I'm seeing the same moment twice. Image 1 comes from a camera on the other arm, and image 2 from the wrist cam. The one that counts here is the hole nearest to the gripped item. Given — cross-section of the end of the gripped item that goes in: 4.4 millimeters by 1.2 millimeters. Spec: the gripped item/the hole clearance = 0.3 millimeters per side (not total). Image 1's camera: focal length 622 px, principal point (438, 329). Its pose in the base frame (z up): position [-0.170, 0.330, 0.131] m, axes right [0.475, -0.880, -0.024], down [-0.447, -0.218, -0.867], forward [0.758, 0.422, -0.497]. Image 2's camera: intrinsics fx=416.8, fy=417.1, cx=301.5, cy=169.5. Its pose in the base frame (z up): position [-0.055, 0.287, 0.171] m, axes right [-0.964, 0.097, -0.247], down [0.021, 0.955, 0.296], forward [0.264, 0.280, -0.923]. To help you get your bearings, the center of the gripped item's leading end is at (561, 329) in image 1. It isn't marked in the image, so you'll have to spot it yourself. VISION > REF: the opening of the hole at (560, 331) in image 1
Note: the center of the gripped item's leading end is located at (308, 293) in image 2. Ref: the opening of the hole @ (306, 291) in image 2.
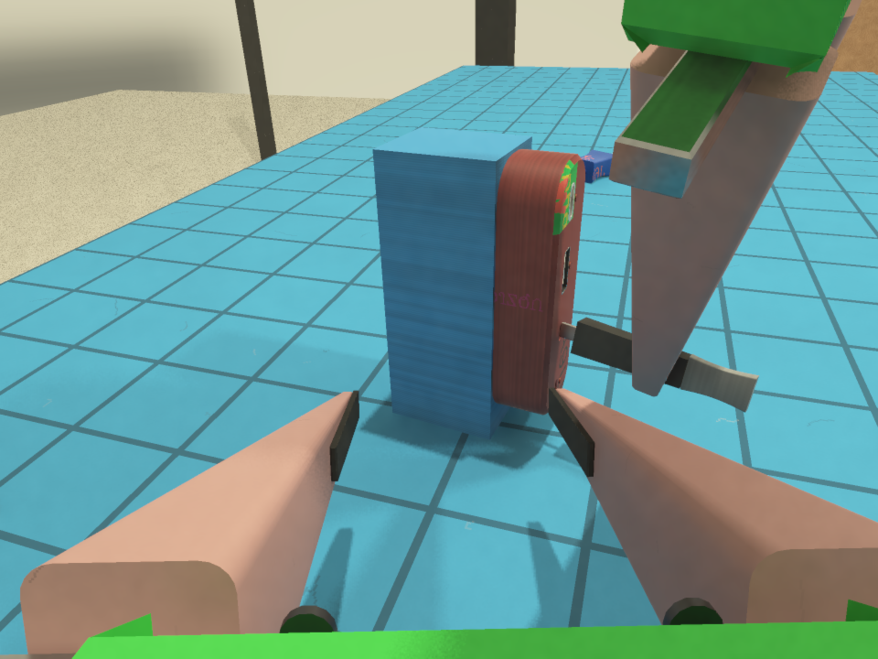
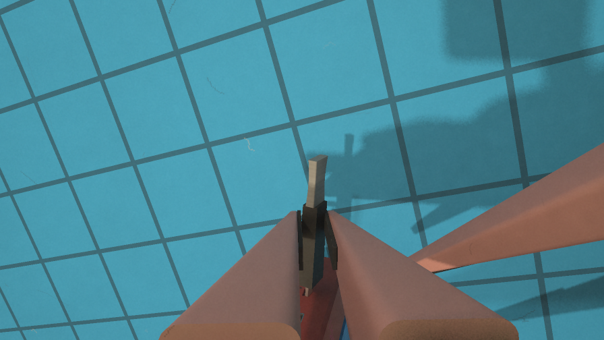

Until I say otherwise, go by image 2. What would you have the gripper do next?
Tilt the gripped item's back end 12° to the left and 2° away from the viewer, pivoting on its tip. Turn it 13° anticlockwise, as seen from its back end. Shift the gripped item 1 mm to the left and 2 mm away from the viewer. Then guide it straight in.
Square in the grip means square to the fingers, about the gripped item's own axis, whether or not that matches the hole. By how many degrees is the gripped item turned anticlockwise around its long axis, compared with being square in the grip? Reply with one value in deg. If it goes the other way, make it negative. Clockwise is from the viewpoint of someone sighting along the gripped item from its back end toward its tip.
-28
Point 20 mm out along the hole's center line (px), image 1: (629, 345)
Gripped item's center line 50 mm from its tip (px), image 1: (739, 389)
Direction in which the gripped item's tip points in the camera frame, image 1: [-0.80, -0.31, 0.52]
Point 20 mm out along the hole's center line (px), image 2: (298, 244)
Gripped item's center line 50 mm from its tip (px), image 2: (317, 166)
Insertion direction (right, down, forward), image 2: [0.15, 0.95, 0.27]
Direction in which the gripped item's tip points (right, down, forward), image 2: [-0.06, 0.95, 0.29]
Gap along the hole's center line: 0 mm
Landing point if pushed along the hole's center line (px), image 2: (309, 294)
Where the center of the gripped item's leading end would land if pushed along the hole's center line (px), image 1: (559, 328)
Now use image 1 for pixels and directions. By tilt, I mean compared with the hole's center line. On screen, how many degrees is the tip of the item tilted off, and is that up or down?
7°, up
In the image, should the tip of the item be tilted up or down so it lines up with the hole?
down
